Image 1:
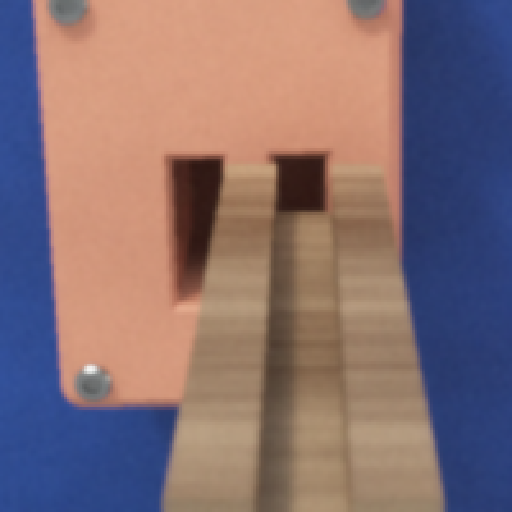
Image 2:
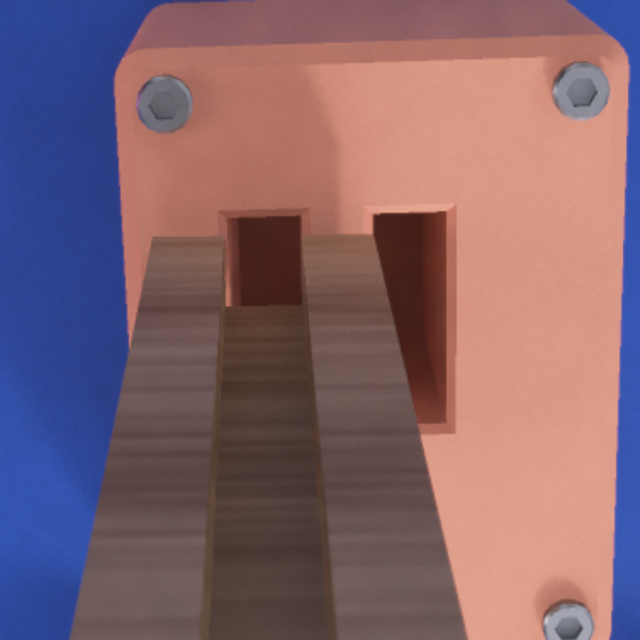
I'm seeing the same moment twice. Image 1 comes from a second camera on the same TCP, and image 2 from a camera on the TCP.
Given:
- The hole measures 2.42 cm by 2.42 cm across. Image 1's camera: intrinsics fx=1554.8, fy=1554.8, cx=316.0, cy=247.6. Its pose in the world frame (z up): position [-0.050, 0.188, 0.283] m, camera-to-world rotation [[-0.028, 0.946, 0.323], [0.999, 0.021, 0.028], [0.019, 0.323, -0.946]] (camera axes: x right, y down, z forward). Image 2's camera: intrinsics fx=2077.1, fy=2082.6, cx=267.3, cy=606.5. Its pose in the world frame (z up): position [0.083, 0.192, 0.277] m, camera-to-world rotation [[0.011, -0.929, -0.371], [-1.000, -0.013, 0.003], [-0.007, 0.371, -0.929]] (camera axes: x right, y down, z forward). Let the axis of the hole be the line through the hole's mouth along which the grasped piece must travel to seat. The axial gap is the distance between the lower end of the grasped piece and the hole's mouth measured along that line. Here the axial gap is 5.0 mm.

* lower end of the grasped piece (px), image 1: [304, 238]
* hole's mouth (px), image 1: [251, 232]
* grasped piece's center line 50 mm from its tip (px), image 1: [303, 360]
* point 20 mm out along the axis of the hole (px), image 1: [248, 276]
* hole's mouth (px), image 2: [338, 324]
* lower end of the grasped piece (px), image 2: [264, 342]
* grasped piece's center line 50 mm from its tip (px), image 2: [266, 497]
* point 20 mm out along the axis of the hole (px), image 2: [343, 372]
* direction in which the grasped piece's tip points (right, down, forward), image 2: [-0.01, -0.39, 0.92]
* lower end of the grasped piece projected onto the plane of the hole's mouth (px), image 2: [264, 331]
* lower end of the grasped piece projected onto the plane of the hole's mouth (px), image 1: [303, 228]
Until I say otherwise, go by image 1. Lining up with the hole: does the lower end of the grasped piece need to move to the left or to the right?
left
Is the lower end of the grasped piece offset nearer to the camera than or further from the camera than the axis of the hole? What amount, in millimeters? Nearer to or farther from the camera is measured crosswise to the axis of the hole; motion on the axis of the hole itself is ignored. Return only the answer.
nearer, 0.9 mm
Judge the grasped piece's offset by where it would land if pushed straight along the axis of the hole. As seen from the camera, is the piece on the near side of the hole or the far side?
near
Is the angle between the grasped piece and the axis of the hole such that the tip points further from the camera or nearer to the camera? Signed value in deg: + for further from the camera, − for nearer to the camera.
1
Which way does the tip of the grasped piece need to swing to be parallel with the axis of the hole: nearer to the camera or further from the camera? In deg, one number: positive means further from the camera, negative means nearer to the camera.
-1
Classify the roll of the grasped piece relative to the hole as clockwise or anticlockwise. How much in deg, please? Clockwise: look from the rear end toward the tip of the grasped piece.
clockwise, 1°
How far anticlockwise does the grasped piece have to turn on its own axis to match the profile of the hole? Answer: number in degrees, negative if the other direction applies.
1
